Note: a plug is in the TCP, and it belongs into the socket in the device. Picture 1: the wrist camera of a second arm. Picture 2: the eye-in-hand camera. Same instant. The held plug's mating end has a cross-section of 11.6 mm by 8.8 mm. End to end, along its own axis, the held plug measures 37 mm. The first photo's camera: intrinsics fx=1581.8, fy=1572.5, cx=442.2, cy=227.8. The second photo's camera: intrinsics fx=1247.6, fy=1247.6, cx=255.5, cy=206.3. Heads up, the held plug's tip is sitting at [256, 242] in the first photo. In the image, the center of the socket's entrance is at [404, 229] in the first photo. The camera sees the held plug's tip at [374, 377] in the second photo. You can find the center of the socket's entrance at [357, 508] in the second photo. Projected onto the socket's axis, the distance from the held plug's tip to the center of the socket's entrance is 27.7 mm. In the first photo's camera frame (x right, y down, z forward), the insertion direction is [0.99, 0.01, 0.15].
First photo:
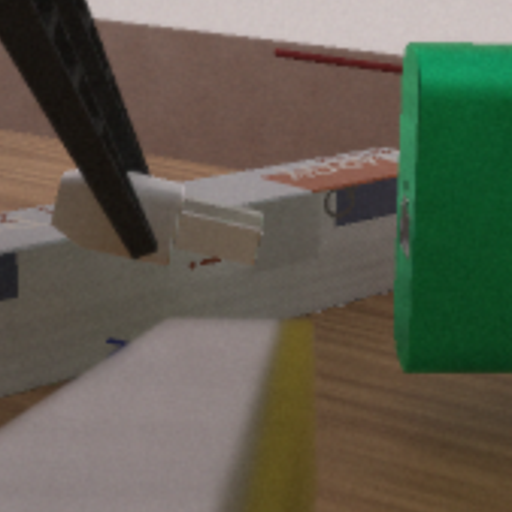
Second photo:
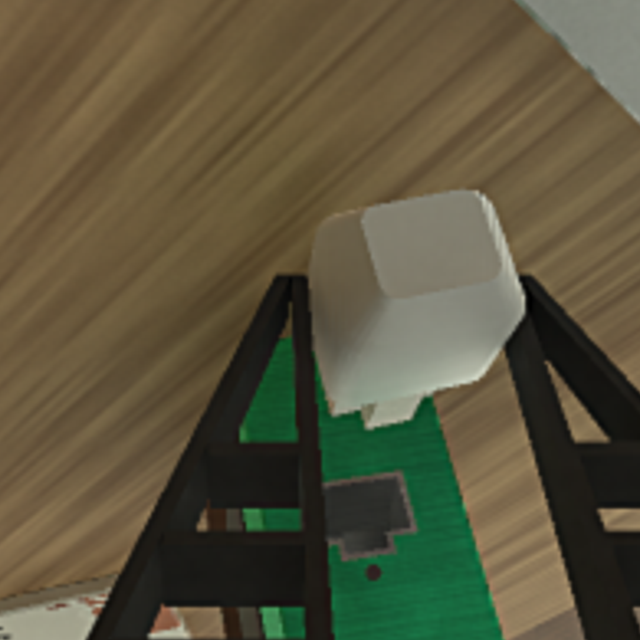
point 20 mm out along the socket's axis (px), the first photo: [298, 229]
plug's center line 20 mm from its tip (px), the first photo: [149, 218]
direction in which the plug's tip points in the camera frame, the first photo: [0.95, 0.22, 0.21]
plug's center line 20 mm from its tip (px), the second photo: [401, 313]
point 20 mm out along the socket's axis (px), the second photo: [371, 433]
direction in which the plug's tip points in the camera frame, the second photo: [-0.04, 0.43, 0.90]
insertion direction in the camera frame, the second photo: [-0.01, 0.62, 0.78]
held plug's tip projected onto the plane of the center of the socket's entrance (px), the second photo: [355, 489]
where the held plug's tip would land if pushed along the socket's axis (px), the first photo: [404, 243]
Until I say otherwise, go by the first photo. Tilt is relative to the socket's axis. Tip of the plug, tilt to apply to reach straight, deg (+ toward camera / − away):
3.8°
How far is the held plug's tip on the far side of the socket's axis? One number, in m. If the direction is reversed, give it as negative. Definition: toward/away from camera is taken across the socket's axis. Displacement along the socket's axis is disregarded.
0.001
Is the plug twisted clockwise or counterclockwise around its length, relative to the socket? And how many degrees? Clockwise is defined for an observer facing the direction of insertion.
3.6 degrees counterclockwise
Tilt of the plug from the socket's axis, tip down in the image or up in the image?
down
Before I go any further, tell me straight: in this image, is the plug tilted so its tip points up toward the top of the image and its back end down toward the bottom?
No
